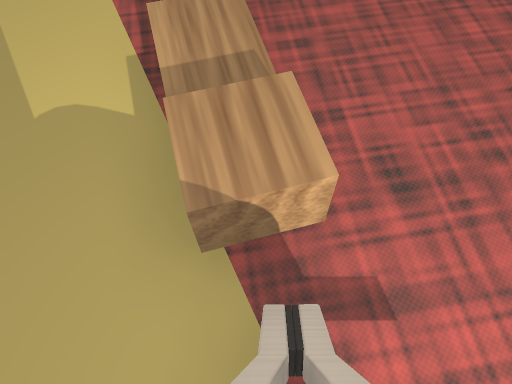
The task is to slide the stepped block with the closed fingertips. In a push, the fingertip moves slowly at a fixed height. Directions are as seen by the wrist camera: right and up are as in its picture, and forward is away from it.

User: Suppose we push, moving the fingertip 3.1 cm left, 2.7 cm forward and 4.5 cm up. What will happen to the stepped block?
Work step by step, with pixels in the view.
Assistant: The push goes from (291, 317) to (216, 197).
In the view, it goes mostly up.
The center of mass is at (229, 110). Projected to the push's height, it's at (230, 120).
The push's line passes left of the center of mass.
Pushing up, left of the center of mass, turns it clockwise.
Answer: It slides, and turns clockwise by about 10° (seen from above).

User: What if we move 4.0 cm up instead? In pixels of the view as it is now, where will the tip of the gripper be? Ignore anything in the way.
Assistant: (291, 210)

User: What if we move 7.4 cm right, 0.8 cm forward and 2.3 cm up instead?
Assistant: (476, 253)
